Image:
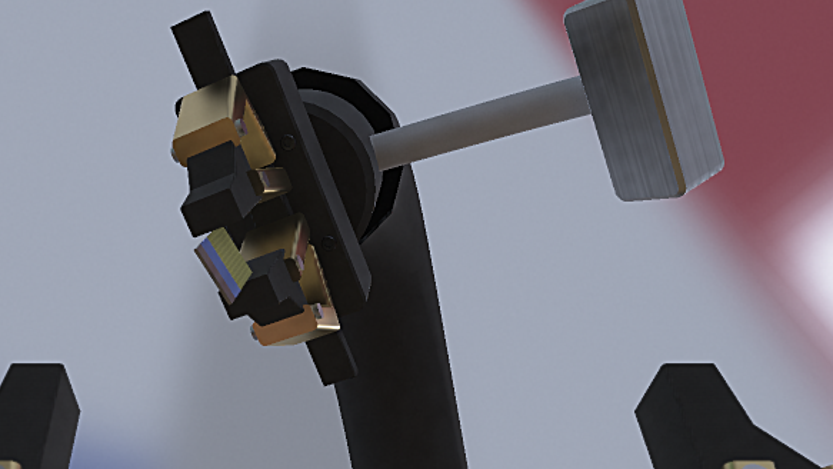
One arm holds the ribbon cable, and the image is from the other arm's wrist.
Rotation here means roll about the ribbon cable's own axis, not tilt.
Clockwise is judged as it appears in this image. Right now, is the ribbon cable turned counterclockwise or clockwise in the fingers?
counterclockwise
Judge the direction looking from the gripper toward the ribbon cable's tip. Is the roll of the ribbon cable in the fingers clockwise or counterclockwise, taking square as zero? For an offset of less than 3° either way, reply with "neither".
clockwise
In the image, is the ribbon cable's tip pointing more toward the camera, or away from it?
toward
